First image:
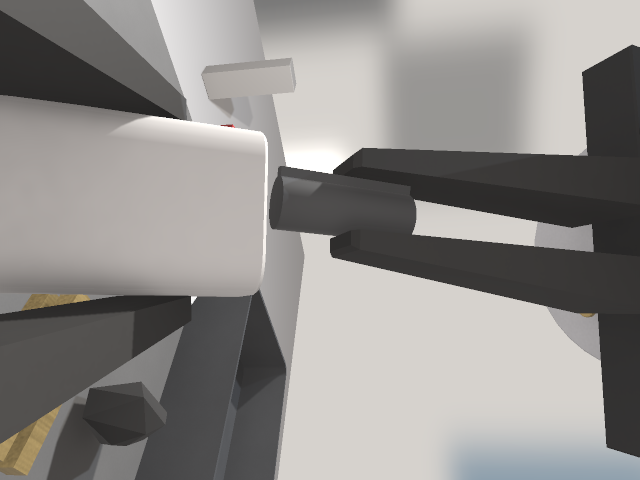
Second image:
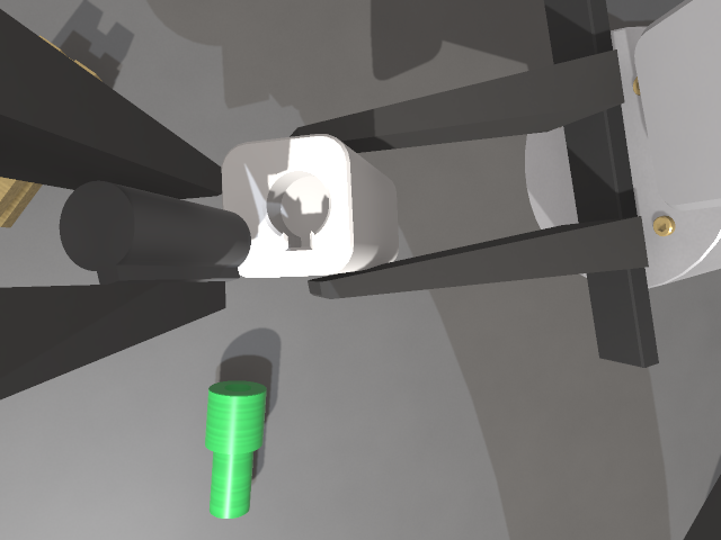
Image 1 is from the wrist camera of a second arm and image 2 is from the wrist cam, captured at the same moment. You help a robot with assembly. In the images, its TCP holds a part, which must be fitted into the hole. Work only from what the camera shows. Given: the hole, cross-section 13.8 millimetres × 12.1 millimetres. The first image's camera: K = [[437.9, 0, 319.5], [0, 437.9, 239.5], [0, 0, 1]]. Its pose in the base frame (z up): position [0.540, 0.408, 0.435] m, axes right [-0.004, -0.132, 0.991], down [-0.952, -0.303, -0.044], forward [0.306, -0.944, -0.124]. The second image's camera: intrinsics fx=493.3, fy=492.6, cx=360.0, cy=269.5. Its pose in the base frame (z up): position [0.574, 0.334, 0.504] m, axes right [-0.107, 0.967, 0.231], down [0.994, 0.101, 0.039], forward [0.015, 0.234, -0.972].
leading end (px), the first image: (275, 202)
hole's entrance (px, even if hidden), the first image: (252, 220)
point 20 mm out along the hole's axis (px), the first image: (363, 228)
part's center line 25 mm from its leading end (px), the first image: (389, 217)
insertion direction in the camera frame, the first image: [-0.94, -0.06, -0.34]
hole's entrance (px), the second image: (296, 204)
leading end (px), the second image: (223, 241)
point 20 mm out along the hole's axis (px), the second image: (242, 190)
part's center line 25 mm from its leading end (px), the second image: (117, 228)
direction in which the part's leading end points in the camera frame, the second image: [0.25, 0.01, 0.97]
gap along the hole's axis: 7 mm
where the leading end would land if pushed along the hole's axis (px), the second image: (241, 242)
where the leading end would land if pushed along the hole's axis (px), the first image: (241, 199)

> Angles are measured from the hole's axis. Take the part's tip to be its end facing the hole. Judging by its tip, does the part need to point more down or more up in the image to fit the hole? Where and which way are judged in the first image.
down

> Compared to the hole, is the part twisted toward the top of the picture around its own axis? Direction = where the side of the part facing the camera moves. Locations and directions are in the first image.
no

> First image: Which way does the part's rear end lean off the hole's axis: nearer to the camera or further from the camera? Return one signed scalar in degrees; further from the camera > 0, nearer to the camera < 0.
0

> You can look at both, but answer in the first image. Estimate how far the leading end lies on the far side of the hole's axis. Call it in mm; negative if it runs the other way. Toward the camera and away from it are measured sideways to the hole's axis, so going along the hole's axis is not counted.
12

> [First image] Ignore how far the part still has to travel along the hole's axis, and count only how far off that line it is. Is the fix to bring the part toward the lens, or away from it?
Toward the lens, 12 mm.
